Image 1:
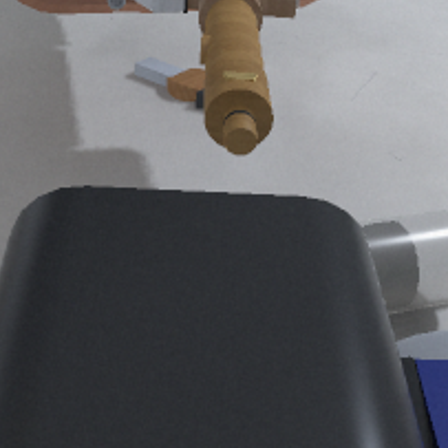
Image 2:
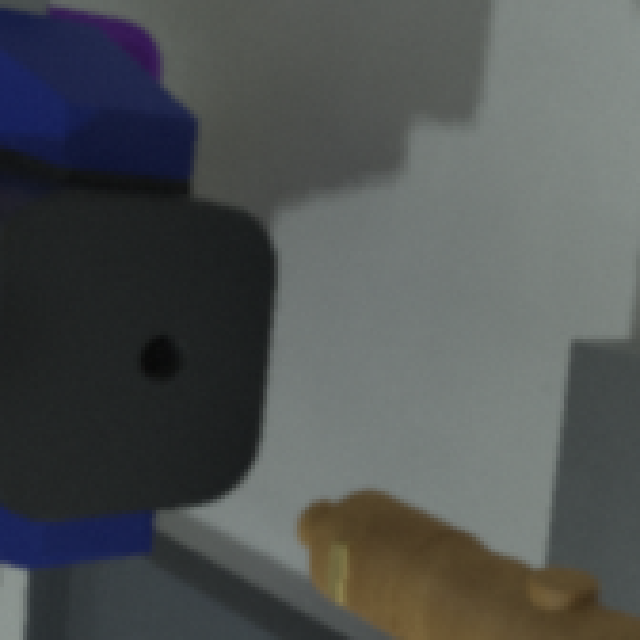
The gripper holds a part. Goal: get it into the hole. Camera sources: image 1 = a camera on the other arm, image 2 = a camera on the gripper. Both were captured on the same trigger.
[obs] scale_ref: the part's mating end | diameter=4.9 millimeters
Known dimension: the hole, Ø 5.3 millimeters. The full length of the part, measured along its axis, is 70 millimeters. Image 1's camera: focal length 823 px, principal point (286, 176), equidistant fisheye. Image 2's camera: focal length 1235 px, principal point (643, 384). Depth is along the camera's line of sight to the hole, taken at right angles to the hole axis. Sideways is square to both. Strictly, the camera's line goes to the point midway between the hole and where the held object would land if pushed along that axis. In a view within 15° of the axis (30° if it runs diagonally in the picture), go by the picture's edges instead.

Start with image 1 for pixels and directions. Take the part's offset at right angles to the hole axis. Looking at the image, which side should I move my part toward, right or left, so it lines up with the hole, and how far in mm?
Left, 7.9 mm
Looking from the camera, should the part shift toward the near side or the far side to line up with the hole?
Far side
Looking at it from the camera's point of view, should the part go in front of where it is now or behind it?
behind
